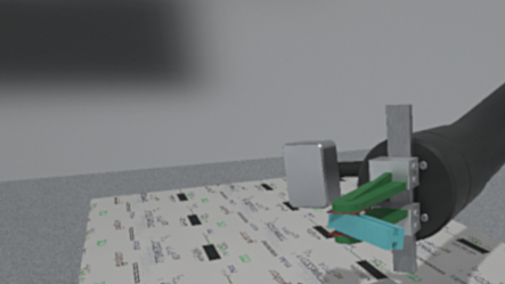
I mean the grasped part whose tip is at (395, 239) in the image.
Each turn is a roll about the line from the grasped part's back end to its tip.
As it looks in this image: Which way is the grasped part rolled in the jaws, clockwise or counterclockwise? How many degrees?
Clockwise, 10.4 degrees
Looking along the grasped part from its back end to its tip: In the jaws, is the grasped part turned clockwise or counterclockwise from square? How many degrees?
Counterclockwise, 10.4 degrees
